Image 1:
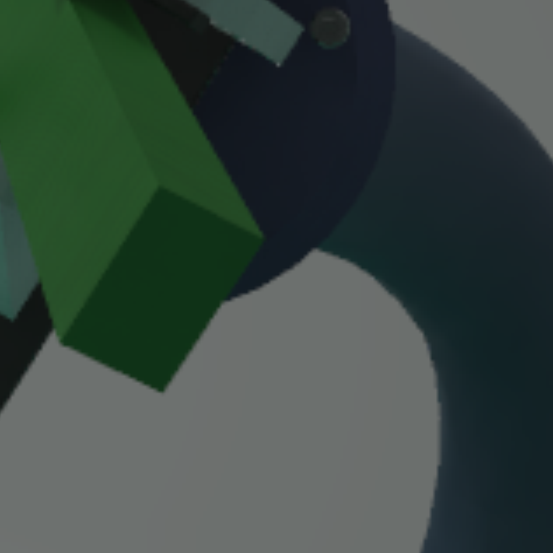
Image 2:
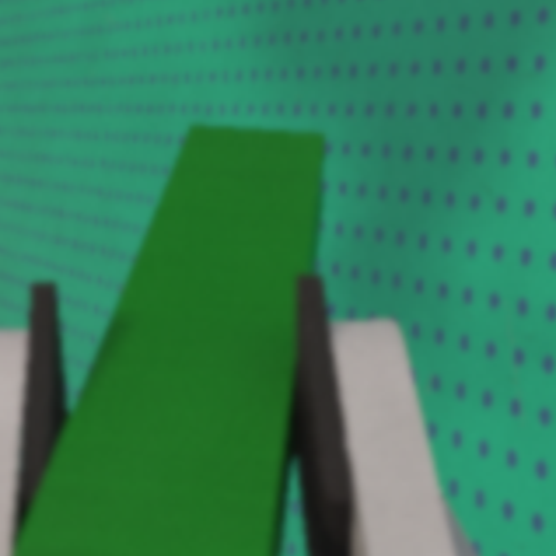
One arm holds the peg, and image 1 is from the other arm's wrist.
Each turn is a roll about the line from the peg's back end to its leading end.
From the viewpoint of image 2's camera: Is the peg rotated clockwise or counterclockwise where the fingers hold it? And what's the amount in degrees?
Clockwise, 3°
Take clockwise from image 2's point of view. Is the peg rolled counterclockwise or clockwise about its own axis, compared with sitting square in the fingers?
Clockwise
